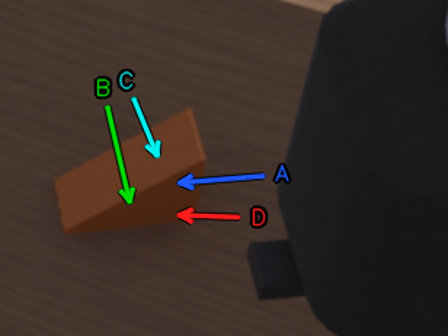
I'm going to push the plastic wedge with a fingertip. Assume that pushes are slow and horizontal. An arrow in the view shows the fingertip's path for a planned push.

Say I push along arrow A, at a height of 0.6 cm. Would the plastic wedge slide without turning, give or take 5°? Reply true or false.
true
